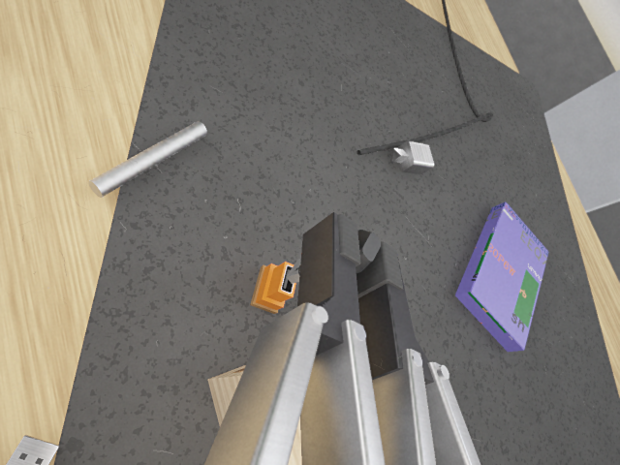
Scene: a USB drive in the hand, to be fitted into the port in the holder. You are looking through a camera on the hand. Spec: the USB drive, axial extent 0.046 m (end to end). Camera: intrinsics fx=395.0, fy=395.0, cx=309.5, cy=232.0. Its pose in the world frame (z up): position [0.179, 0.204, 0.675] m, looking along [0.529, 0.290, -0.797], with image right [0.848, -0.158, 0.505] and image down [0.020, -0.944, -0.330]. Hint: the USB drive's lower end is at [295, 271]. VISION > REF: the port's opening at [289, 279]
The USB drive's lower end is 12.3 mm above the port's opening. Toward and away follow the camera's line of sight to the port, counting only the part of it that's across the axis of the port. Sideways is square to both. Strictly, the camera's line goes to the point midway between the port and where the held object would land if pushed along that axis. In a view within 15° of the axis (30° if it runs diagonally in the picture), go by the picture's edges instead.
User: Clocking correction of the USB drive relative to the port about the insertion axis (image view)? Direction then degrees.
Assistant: CCW 22 deg

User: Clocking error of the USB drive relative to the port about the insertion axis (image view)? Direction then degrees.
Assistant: CW 22 deg

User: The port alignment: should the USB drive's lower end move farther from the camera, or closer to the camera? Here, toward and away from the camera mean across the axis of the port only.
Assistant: Farther

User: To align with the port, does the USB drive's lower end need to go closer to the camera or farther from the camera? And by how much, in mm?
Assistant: Farther, 2.7 mm

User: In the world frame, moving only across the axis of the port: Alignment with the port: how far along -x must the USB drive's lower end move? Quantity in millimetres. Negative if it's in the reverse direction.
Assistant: -3.2

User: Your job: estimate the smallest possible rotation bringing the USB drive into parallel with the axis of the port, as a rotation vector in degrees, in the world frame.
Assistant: [-3, -9, 0]

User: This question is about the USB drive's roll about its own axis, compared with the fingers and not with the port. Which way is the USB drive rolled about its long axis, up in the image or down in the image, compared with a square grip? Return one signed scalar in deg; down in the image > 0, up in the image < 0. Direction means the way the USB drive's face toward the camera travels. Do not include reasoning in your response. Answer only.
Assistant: -22

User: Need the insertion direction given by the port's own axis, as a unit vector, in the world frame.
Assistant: [0.00, 0.00, -1.00]

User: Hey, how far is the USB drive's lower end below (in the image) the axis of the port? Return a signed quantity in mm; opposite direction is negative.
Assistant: -2.0

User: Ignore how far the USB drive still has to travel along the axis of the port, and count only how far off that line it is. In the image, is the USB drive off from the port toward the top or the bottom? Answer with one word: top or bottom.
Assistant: top

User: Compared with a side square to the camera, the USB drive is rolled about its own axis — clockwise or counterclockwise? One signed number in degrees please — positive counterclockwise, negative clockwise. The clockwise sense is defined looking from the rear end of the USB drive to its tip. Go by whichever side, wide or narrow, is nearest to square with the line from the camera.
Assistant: 31

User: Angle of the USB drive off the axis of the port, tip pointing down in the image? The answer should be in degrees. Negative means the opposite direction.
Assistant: -6

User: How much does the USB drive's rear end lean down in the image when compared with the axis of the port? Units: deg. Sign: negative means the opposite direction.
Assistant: 6

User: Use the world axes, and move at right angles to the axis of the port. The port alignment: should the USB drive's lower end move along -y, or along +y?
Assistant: -y

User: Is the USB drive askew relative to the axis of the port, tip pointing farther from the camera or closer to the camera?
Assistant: Closer

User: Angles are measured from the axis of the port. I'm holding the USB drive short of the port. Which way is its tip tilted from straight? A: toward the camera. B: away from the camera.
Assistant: A

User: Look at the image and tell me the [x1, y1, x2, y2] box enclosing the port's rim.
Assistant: [281, 265, 296, 293]

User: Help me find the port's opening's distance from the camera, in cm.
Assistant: 19.2 cm

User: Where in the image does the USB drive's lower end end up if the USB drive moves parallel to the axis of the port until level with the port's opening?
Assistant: [282, 277]

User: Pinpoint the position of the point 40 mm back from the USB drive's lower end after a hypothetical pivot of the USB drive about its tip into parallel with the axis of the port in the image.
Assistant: [346, 244]

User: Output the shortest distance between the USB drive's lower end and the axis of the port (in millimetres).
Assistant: 3.4 mm
